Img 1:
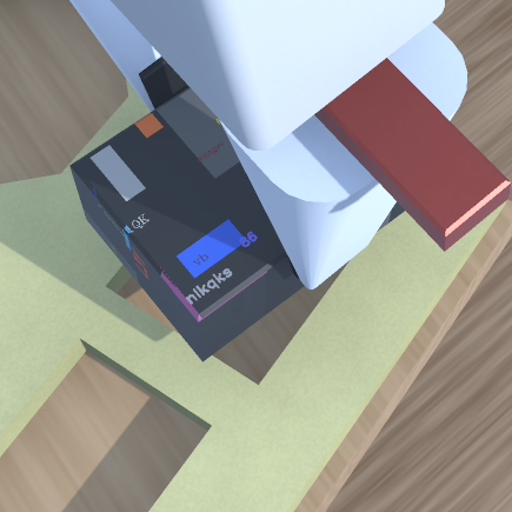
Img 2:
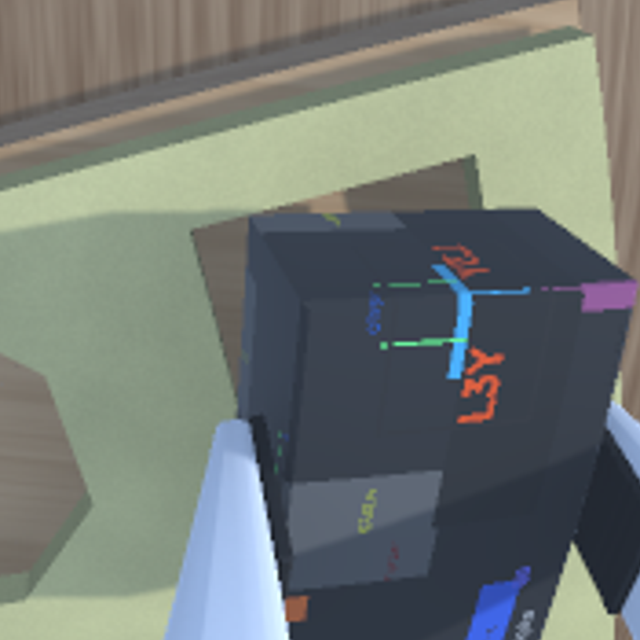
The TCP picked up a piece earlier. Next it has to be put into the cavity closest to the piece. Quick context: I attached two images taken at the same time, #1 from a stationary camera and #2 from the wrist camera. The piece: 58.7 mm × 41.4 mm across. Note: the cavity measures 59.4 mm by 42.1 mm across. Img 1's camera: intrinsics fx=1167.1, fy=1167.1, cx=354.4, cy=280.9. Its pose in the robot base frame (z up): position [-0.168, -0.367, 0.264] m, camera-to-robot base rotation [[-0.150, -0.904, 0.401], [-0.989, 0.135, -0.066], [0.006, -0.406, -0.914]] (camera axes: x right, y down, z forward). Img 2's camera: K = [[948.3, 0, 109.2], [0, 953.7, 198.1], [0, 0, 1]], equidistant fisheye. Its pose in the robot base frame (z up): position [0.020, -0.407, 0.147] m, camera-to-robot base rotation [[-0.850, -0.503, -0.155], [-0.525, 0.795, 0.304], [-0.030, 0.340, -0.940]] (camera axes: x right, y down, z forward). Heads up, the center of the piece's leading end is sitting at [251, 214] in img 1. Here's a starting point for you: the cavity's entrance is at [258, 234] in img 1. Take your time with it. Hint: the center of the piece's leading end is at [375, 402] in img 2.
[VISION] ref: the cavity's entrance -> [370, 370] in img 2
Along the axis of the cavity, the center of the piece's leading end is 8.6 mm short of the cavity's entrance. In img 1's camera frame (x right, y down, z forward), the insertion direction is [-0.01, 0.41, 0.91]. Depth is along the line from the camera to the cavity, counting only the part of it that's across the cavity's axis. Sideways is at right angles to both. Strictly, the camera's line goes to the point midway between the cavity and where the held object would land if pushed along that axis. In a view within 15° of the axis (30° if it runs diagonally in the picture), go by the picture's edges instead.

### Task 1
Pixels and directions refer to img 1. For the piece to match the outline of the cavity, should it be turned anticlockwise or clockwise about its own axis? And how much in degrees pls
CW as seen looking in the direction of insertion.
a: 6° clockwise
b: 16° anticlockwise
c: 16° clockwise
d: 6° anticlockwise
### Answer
b
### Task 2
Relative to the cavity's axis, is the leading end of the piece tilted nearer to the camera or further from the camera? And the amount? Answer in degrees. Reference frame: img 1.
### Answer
4° further
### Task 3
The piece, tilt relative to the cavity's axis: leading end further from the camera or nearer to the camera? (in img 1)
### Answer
Further
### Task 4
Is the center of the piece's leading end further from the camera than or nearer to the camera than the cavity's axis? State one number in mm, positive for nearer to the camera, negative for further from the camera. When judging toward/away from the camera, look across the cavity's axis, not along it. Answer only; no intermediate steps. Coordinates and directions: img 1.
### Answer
-0.8
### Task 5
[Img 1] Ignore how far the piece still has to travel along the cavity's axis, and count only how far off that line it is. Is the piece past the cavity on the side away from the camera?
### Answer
Yes
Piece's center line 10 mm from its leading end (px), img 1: [251, 195]
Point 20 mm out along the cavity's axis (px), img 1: [252, 192]
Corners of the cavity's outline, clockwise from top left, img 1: [259, 98], [406, 183], [258, 385], [105, 286]
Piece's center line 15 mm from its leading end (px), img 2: [409, 459]
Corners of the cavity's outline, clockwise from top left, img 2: [189, 230], [475, 153], [512, 481], [274, 546]
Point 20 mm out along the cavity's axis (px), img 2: [401, 444]
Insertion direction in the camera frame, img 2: [0.03, -0.34, 0.94]
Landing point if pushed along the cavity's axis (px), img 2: [363, 372]
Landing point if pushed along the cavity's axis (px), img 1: [254, 231]
